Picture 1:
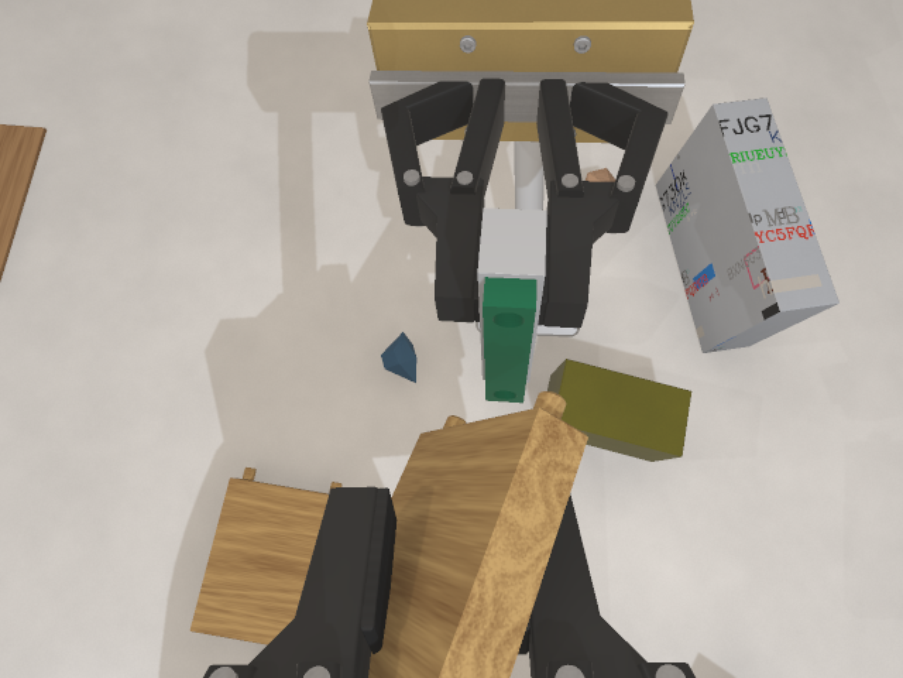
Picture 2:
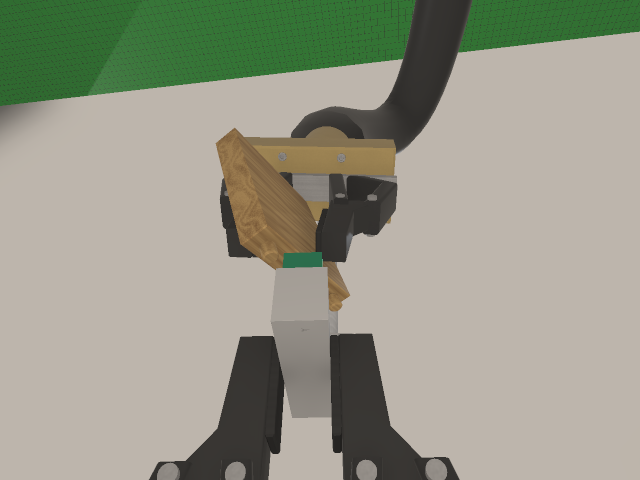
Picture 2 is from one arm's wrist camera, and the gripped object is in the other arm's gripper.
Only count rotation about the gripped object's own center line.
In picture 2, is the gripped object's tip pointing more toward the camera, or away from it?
Toward
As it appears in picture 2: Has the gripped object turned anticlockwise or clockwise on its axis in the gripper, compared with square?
Anticlockwise
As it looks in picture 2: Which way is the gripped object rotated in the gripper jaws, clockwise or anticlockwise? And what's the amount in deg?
Anticlockwise, 31 degrees
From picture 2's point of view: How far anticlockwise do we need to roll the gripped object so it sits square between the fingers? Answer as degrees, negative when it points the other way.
-31
